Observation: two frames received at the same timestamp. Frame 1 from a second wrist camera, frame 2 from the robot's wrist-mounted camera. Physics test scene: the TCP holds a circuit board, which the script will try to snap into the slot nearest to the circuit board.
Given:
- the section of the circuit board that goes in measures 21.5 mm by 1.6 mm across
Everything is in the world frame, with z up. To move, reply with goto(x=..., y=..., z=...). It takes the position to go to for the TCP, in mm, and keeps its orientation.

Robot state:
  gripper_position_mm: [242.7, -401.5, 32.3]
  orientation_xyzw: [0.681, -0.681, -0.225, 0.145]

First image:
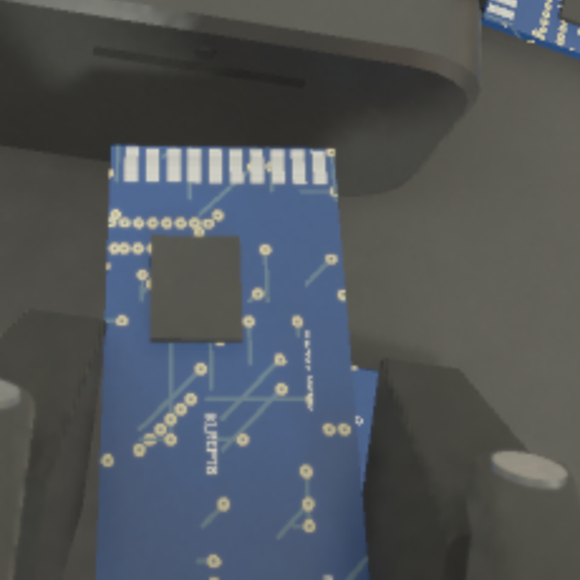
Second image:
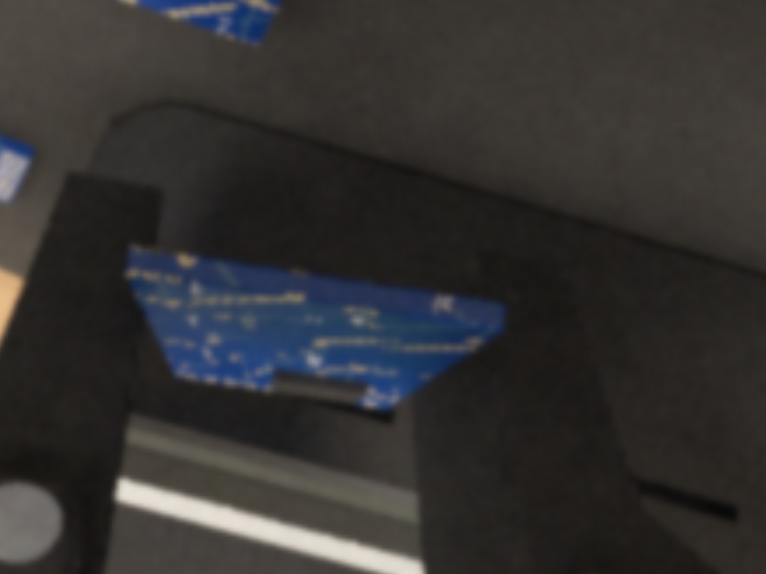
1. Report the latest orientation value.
[0.681, -0.681, -0.225, 0.145]
